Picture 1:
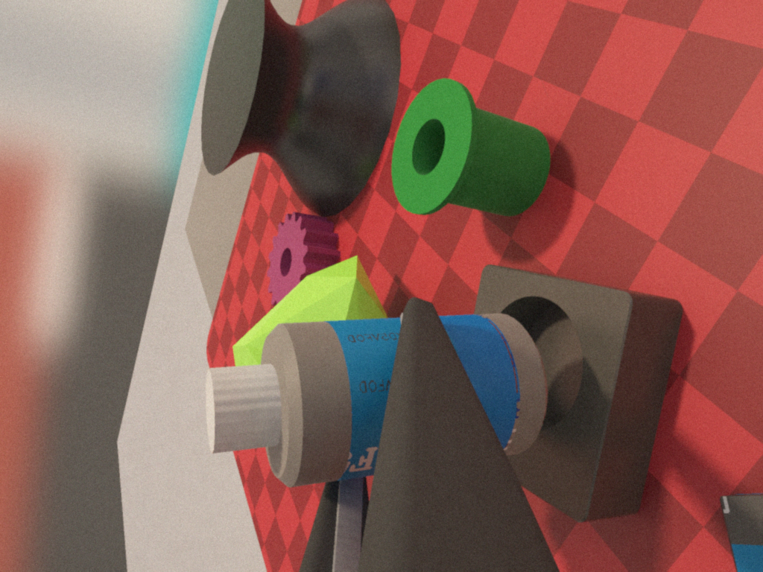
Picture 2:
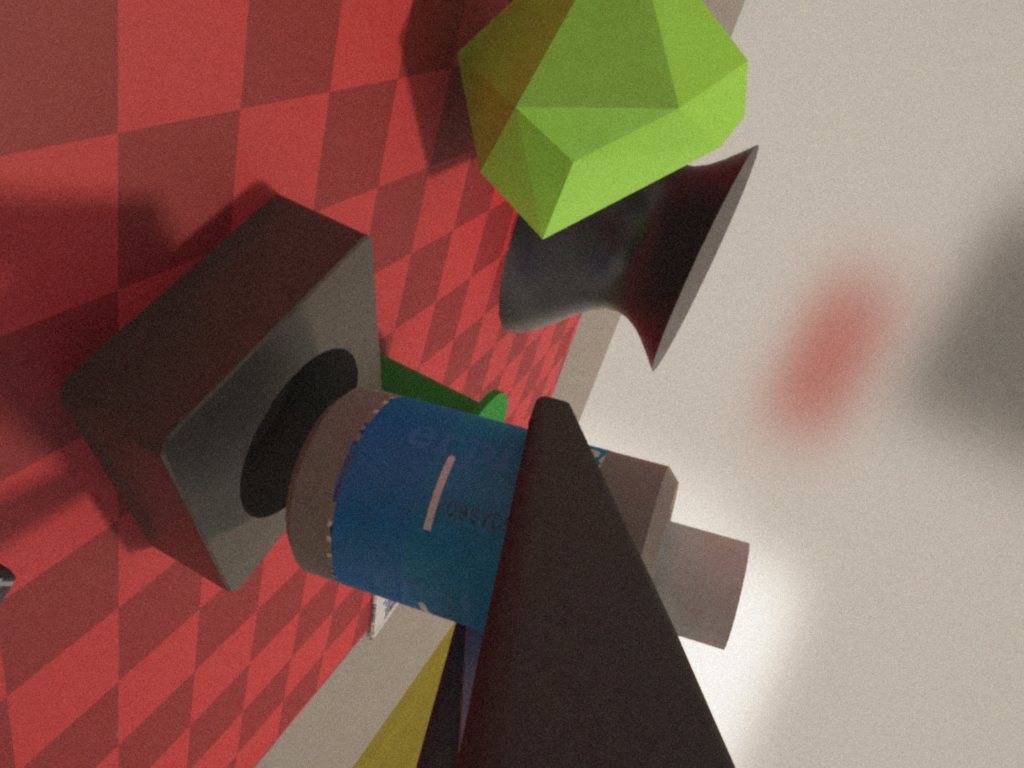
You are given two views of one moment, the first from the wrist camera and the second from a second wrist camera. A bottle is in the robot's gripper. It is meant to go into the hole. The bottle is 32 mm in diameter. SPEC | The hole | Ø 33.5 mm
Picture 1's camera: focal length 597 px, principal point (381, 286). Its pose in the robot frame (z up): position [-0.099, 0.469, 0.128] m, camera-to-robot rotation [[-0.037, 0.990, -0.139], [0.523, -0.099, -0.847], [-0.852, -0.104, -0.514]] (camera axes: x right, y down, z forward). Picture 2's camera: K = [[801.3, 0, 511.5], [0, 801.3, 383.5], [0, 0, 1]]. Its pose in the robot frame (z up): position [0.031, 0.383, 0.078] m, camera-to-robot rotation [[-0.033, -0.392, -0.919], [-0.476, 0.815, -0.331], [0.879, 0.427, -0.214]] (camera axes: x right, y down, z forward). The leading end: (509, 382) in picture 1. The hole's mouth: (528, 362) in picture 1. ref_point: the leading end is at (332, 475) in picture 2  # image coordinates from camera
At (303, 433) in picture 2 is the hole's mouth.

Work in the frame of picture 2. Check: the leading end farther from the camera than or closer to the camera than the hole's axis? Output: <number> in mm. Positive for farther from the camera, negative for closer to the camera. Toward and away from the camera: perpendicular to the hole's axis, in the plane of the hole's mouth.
-5.5
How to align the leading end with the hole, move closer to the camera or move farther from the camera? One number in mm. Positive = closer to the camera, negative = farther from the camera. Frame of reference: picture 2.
-5.5
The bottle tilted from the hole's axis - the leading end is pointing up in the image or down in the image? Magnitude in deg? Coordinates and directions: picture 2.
Down, 10.8 deg
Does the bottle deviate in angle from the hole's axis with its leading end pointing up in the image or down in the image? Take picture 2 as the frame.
Down
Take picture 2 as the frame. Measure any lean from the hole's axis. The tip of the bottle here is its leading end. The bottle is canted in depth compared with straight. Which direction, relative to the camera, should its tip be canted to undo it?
Toward the camera
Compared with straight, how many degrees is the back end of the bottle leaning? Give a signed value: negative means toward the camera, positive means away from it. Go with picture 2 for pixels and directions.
-4.7°
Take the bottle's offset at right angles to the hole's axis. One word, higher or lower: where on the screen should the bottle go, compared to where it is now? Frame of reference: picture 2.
higher
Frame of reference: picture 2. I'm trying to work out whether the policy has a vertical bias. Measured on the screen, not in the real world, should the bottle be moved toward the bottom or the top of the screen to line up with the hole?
Top
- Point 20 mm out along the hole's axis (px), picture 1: (466, 359)
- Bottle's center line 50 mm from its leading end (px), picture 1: (298, 402)
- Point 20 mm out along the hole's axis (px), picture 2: (398, 484)
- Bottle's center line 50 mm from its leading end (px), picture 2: (622, 562)
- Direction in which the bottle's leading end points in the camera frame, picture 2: [-0.94, -0.23, 0.25]
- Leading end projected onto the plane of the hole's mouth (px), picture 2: (280, 447)
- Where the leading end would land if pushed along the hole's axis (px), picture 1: (542, 382)
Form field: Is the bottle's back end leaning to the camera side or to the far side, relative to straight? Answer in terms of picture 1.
The back end leans 10.0° to the far side.
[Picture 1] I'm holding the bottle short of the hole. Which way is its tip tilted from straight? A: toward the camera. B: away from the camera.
A
